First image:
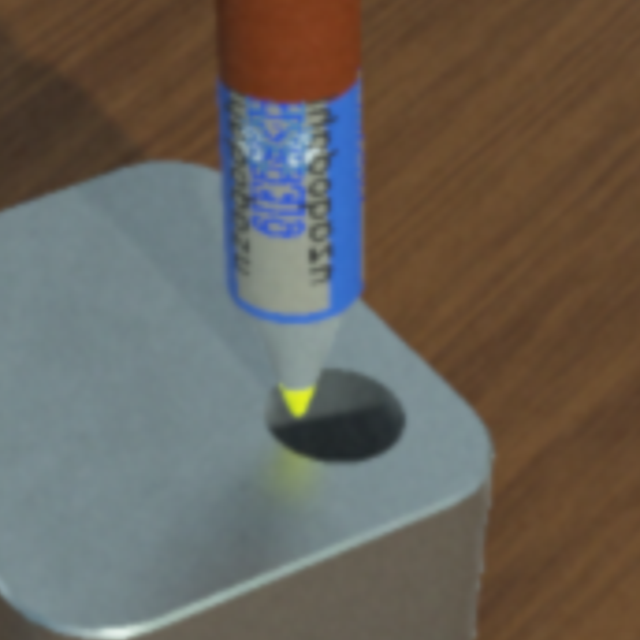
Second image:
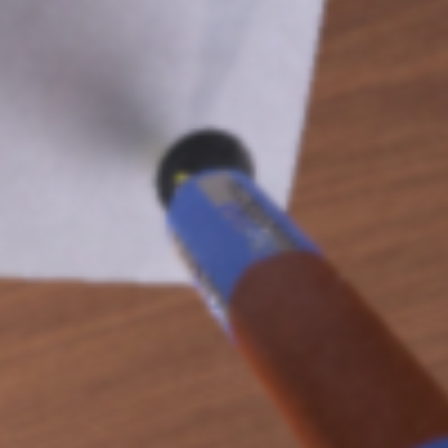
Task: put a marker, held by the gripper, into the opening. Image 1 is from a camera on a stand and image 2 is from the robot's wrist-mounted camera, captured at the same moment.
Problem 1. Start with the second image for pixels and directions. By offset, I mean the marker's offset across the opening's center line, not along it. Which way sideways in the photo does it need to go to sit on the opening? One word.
right

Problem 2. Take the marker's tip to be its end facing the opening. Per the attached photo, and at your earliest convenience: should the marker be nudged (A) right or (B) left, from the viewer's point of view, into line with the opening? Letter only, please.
A

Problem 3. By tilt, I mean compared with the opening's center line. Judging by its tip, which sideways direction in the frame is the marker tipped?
Right

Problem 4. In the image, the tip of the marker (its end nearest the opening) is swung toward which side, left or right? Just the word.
right

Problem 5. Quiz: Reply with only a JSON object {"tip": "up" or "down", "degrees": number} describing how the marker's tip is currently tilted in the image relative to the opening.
{"tip": "down", "degrees": 3}

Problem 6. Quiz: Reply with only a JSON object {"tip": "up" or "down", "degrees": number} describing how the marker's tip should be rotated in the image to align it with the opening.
{"tip": "up", "degrees": 3}

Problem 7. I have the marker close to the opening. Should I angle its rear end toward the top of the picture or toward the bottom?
Bottom
